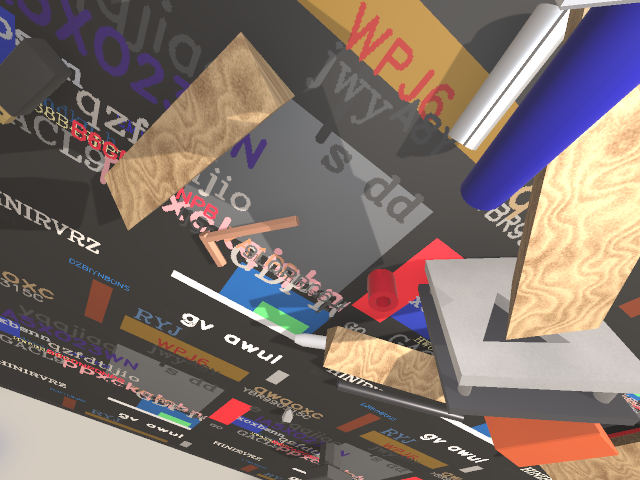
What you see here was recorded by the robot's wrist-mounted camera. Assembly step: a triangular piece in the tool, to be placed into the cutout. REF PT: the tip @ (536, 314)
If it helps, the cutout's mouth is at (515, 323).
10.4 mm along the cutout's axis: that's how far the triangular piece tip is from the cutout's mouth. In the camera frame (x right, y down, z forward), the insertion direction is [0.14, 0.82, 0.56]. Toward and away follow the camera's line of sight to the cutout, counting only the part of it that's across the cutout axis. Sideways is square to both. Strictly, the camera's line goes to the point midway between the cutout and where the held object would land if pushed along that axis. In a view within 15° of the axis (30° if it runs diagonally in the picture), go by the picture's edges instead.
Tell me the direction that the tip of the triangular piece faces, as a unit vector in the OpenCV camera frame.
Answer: [0.27, 0.77, 0.58]
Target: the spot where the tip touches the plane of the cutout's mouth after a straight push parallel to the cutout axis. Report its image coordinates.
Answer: (528, 330)
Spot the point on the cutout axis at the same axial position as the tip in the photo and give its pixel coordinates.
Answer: (521, 307)
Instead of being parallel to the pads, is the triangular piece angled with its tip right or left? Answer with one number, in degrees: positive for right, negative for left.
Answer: 11
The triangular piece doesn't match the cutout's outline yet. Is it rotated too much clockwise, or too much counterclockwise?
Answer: It's rotated too much counterclockwise.
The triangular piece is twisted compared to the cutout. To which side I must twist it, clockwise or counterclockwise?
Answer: Clockwise
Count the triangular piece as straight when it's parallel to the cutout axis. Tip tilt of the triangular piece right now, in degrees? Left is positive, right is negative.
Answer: -4°
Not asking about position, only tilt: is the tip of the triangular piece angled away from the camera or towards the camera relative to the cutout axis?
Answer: away
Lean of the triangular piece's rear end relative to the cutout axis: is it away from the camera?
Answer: no
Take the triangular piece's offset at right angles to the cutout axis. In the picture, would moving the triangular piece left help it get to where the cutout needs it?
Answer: Yes
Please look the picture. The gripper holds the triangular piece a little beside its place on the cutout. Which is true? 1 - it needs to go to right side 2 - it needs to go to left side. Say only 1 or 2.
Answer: 2
